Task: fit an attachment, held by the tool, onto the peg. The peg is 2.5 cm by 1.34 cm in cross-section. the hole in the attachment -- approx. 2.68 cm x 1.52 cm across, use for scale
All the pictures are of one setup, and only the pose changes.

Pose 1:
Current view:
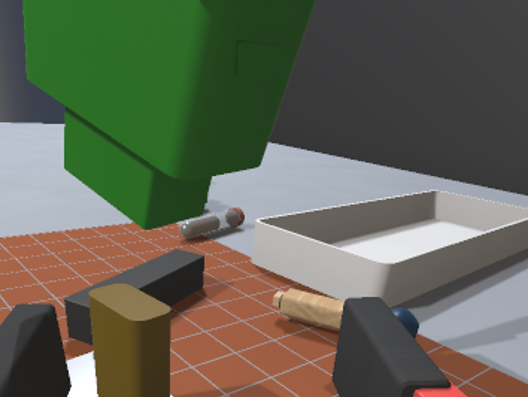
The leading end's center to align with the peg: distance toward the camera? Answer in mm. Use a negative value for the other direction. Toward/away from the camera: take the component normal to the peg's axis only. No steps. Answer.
-4.2
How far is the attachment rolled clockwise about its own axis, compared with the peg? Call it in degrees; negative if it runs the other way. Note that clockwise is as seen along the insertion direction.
-5
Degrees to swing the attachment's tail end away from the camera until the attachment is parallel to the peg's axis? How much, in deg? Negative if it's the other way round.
15
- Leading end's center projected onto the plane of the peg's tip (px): [136, 307]

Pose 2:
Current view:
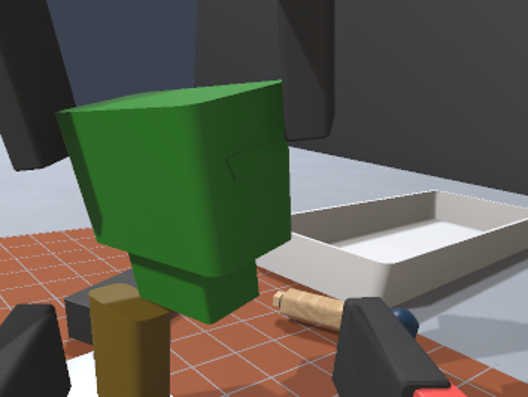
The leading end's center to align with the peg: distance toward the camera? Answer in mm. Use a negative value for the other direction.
-3.4
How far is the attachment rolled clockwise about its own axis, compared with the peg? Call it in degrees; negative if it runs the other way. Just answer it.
0
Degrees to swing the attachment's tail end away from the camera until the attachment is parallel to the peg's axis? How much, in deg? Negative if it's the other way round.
2
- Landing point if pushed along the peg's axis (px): [196, 307]

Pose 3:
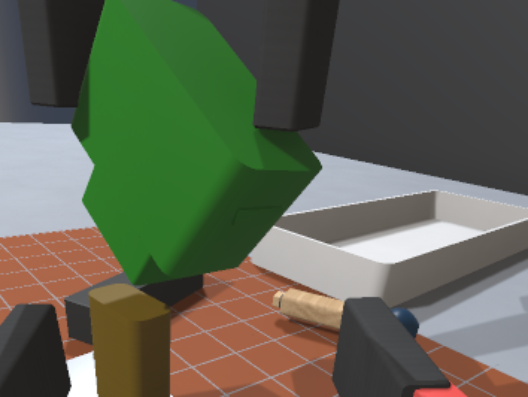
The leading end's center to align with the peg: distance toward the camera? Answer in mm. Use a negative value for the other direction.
8.2
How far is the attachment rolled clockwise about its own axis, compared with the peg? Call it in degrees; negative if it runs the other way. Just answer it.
0
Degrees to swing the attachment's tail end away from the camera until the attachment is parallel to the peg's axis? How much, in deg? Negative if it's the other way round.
27
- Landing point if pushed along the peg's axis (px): [136, 289]

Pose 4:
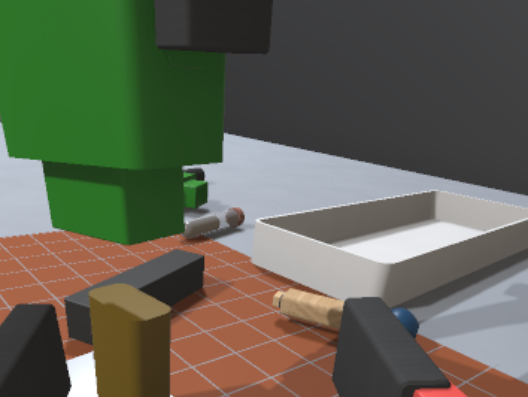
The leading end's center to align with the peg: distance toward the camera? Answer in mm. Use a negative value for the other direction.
-2.1
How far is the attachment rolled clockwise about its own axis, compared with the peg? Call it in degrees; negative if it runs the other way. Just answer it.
-6
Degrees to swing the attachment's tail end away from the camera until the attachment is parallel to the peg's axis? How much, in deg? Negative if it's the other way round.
-4
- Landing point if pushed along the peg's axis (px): [120, 304]
